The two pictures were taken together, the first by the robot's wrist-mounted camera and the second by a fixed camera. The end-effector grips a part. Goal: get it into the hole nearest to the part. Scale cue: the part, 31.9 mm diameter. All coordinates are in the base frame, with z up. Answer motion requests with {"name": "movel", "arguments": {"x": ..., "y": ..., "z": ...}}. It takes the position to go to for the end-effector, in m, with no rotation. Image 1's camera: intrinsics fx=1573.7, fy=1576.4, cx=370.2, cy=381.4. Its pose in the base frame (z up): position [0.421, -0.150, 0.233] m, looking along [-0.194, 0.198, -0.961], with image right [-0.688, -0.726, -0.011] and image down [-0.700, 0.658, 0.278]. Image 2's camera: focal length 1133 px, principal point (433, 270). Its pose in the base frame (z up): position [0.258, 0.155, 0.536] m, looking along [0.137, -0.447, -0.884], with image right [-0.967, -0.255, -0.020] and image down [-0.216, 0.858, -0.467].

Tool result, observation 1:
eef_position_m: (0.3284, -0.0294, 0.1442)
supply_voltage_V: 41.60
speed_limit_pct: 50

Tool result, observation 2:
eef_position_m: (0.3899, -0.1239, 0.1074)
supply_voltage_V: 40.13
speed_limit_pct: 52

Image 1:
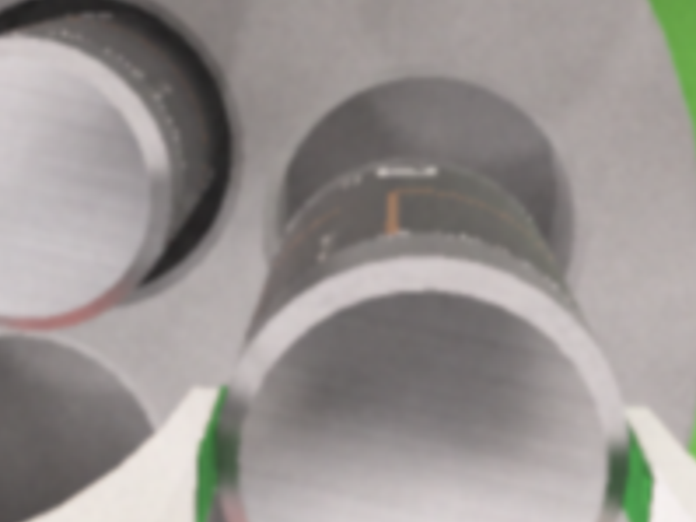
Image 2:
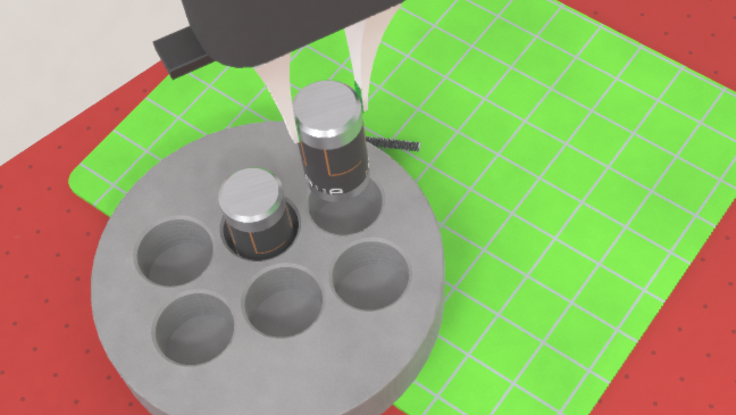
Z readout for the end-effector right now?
0.1074

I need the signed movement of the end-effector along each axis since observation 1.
(0.0615, -0.0945, -0.0368)

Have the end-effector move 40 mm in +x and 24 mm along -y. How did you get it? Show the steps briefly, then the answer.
Now at (0.3899, -0.1239, 0.1074)
Move by (0.0400, -0.0240, 0.0000)
x: 0.3899 + 0.0400 = 0.4299
y: -0.1239 - 0.0240 = -0.1479
z: 0.1074 + 0.0000 = 0.1074
=> {"name": "movel", "arguments": {"x": 0.4299, "y": -0.1479, "z": 0.1074}}
